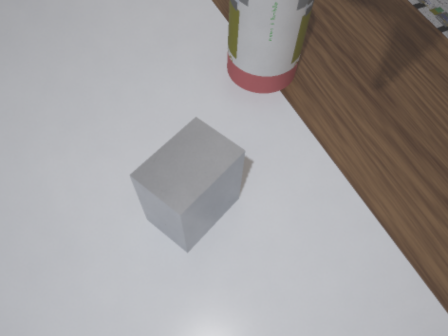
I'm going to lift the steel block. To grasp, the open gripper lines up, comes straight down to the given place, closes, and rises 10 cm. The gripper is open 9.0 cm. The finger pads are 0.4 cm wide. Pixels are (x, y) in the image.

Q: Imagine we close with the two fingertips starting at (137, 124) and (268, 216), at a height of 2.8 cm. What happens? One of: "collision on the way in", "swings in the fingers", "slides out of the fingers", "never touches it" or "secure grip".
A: secure grip
